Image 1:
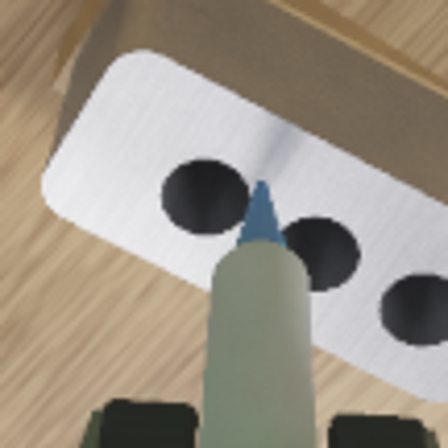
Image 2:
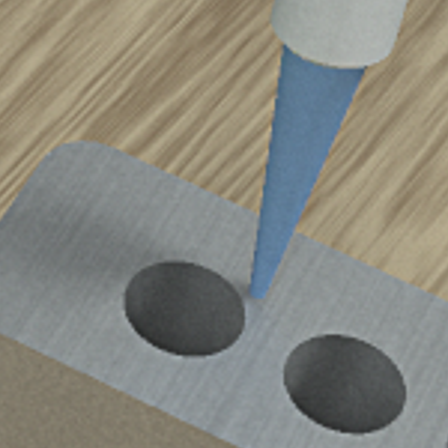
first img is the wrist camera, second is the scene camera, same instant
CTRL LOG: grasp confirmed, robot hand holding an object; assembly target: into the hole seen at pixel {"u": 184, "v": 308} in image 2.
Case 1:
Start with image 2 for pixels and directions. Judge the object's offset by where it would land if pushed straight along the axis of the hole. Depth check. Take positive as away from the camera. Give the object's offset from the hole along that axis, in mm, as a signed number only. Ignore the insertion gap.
+4.5

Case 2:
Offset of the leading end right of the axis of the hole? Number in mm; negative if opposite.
+6.2

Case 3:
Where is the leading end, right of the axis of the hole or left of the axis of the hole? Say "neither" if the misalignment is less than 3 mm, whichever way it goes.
right

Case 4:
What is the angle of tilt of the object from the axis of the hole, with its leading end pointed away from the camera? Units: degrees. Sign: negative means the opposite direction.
-8

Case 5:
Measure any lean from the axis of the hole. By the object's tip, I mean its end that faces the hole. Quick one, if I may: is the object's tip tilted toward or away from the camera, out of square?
Toward
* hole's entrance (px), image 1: (205, 198)
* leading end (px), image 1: (261, 186)
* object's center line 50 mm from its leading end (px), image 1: (259, 355)
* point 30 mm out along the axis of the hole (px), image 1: (191, 323)
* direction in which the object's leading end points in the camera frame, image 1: [0.05, -0.31, 0.95]
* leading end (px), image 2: (257, 293)
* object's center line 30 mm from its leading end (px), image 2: (327, 46)
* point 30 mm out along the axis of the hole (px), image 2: (248, 92)
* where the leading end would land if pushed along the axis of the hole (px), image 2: (256, 294)
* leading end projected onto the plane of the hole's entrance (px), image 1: (261, 185)
